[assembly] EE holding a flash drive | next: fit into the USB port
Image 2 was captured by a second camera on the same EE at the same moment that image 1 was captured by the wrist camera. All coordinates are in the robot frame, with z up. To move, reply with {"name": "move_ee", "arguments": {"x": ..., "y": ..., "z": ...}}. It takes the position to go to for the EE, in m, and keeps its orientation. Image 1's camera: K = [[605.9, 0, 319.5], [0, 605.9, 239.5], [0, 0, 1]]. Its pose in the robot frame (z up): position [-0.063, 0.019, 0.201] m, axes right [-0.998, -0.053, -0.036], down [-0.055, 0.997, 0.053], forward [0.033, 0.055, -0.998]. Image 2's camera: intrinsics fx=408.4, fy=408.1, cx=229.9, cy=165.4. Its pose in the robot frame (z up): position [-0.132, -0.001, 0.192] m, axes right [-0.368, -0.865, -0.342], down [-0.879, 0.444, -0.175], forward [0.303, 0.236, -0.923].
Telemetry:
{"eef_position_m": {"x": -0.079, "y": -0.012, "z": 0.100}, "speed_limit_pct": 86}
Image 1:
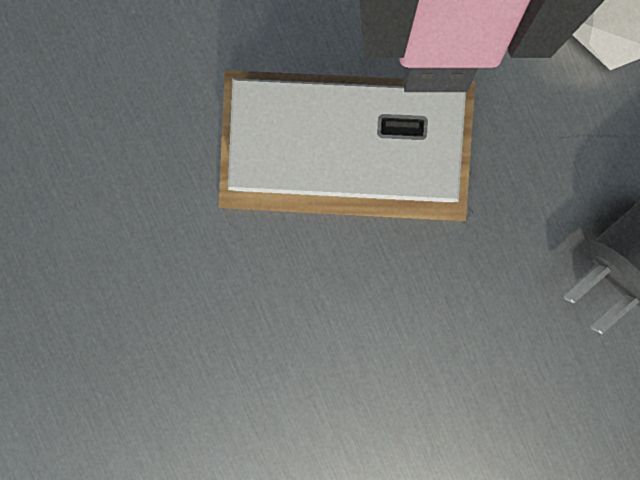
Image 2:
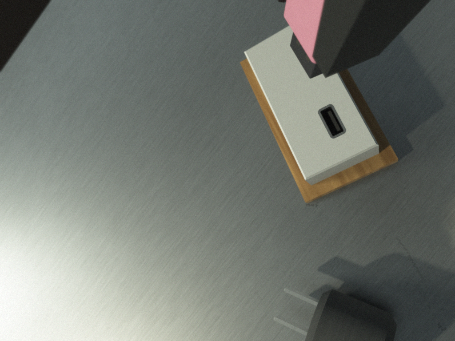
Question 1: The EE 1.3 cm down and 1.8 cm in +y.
{"name": "move_ee", "arguments": {"x": -0.079, "y": 0.006, "z": 0.087}}
